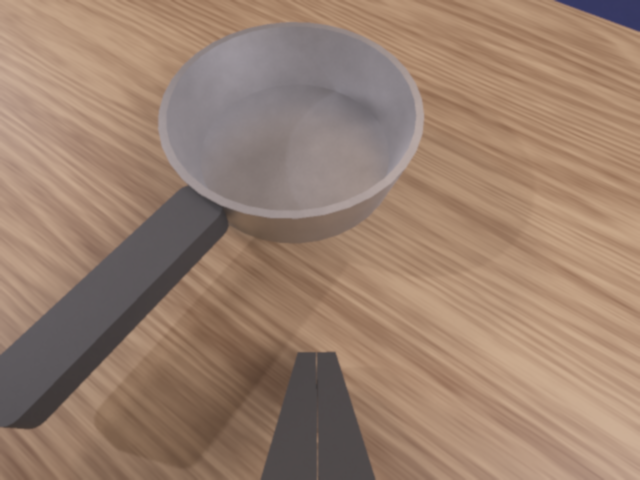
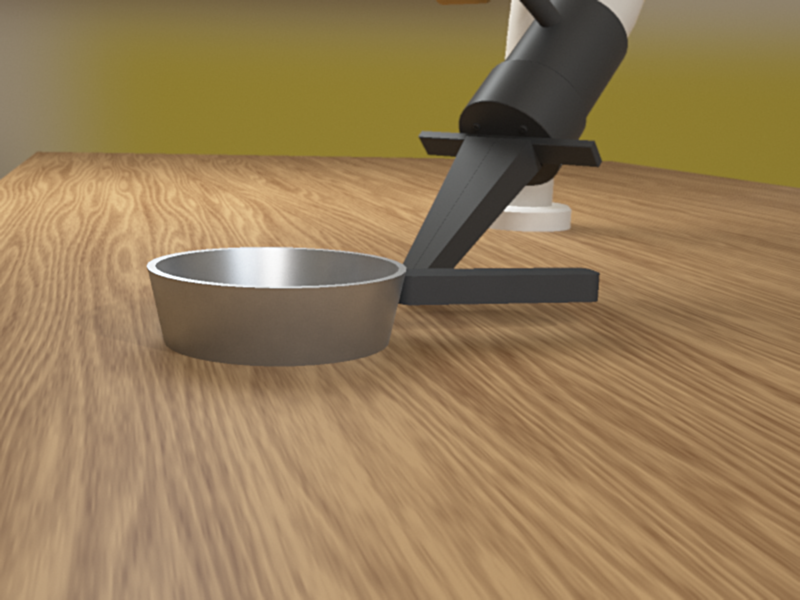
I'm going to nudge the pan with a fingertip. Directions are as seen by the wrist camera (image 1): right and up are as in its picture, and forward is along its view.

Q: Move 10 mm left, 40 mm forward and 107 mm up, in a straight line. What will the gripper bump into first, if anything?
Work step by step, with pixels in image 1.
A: Path of the gripper's tip: (316, 364) to (296, 121)
Height above the table: 6 mm to 21 mm
After 51 mm, a finger hits the pan at (298, 230).
Answer: The pan

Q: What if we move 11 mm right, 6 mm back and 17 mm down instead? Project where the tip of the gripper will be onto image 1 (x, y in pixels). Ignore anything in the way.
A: (346, 412)

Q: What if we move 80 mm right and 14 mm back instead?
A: (539, 376)
